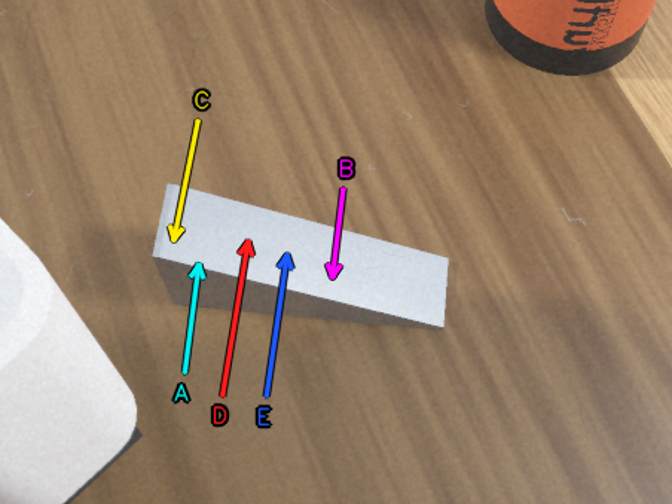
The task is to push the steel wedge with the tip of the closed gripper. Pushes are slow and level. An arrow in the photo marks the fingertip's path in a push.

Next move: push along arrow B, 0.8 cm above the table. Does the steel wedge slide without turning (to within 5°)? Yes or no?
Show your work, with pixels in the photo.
The push goes from (343, 189) to (332, 277).
In the photo, it goes mostly down.
The center of mass is at (271, 263). Projected to the push's height, it's at (272, 269).
The push's line passes right of the center of mass.
Pushing down, right of the center of mass, turns it clockwise.
Answer: No
